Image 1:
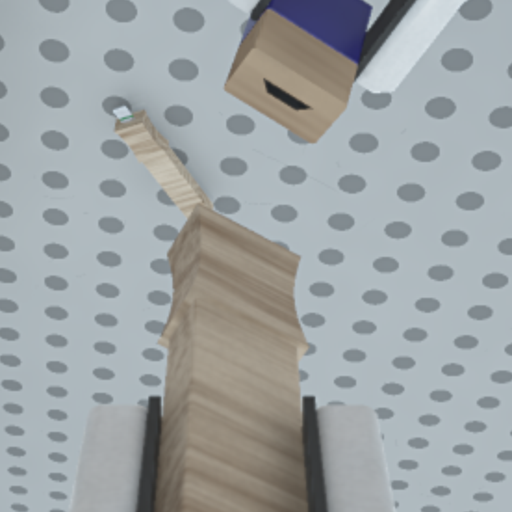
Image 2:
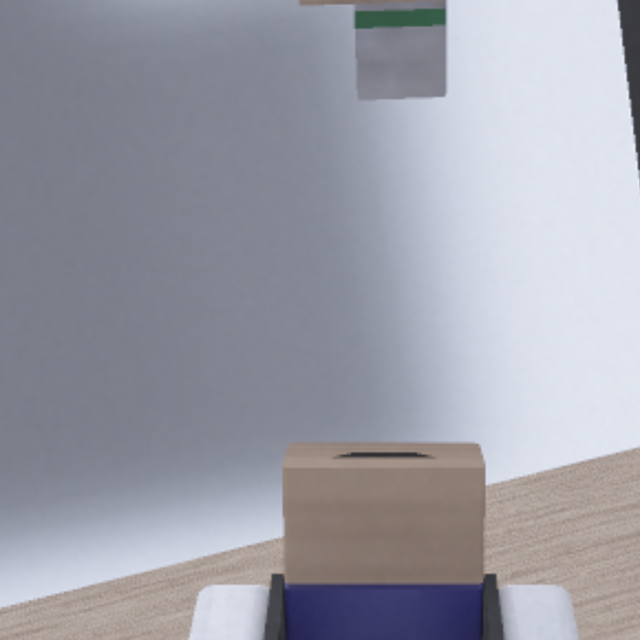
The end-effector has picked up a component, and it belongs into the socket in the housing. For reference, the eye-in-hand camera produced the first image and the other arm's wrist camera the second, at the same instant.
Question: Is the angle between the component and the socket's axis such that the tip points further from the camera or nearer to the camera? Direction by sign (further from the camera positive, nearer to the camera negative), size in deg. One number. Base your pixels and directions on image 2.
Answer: +22
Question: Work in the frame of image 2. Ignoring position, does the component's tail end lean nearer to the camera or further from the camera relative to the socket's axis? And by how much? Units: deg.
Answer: Nearer, 22 deg
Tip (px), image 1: (234, 225)
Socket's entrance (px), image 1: (284, 97)
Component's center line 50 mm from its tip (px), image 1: (232, 464)
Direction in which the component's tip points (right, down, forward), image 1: [0.02, -0.52, 0.85]
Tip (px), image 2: (401, 96)
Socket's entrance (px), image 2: (384, 455)
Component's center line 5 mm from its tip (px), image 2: (400, 28)
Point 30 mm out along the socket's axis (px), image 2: (384, 52)
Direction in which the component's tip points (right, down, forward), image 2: [0.02, 0.80, 0.61]
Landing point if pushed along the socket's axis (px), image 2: (400, 454)
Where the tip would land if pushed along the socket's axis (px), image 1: (276, 92)
